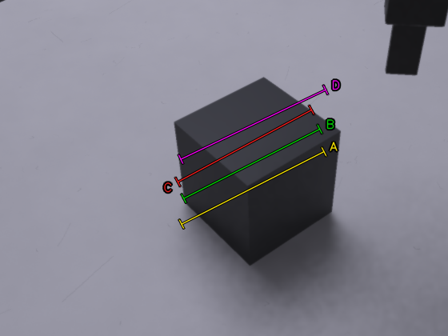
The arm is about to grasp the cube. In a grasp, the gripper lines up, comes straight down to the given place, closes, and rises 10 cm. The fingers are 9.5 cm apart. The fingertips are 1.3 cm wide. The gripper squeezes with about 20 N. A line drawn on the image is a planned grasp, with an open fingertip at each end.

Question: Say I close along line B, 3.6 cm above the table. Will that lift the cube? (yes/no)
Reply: yes
